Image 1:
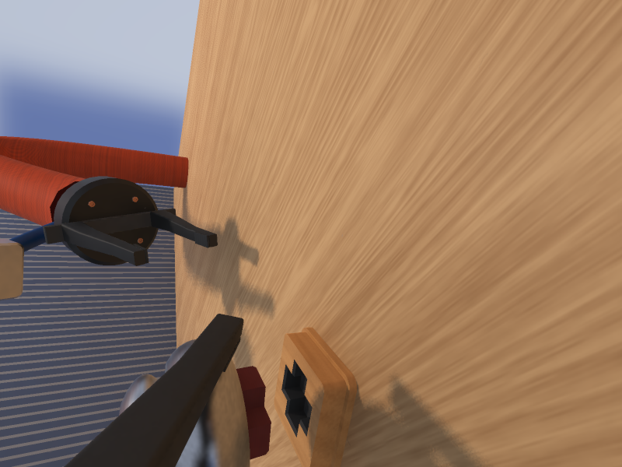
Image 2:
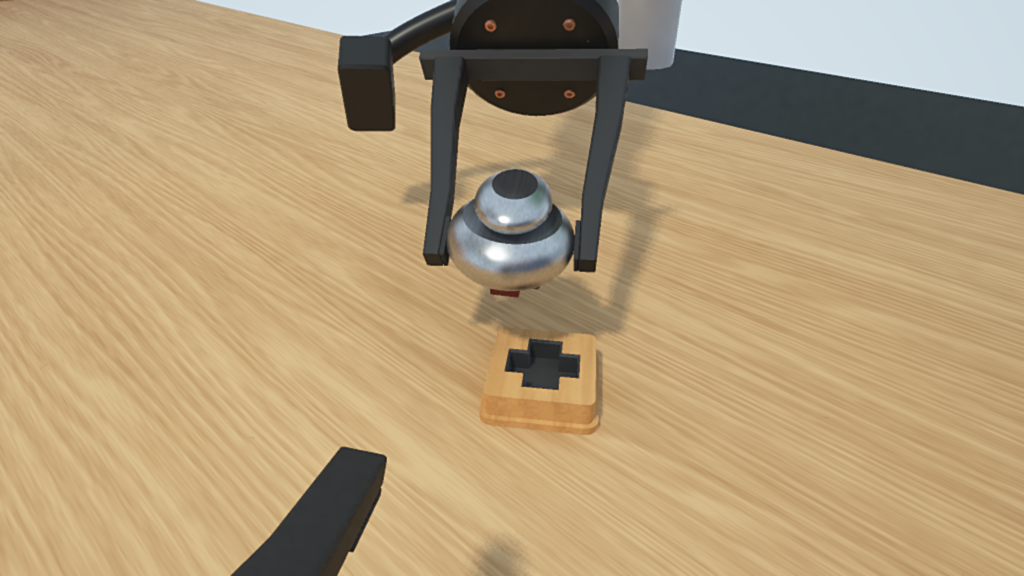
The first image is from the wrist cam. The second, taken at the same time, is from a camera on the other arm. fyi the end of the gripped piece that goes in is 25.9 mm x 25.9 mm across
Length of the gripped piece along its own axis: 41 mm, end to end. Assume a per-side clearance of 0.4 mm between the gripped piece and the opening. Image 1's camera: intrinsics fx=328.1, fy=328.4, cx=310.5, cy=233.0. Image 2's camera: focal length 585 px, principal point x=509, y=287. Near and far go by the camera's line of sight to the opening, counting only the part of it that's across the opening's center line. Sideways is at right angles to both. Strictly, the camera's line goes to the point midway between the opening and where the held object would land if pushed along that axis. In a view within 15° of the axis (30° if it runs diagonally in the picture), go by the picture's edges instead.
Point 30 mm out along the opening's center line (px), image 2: x=546, y=300
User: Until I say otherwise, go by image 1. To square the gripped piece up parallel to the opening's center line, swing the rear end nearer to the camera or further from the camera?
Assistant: Nearer
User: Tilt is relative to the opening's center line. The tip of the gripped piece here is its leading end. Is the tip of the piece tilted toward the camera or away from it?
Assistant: toward
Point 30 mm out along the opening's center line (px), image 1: x=226, y=411
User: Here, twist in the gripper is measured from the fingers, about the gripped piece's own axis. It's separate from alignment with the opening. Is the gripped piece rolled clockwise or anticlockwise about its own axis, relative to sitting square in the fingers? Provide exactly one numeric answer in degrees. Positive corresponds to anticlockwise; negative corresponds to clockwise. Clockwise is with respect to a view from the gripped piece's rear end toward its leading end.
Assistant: +1
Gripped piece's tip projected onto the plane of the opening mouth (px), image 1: x=322, y=395
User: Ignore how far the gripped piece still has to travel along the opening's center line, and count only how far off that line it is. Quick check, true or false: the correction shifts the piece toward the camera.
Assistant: False
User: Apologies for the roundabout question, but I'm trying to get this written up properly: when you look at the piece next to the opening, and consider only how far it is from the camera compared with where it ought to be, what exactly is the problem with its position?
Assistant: It's too close to the camera
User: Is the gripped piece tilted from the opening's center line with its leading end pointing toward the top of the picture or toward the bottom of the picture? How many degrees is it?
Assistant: Up, 2°
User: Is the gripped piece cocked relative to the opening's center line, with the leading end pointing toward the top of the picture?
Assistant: Yes
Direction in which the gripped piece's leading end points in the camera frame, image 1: [0.90, 0.00, 0.45]
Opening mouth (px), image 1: x=295, y=397
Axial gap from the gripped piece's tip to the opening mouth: 25.0 mm
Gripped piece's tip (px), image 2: x=508, y=278
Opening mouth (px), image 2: x=543, y=363
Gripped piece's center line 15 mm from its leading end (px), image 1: x=212, y=420
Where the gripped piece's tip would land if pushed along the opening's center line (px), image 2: x=507, y=328
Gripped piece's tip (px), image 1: x=258, y=408
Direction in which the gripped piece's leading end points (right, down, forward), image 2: [-0.06, 0.82, 0.56]
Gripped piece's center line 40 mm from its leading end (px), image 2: x=514, y=185
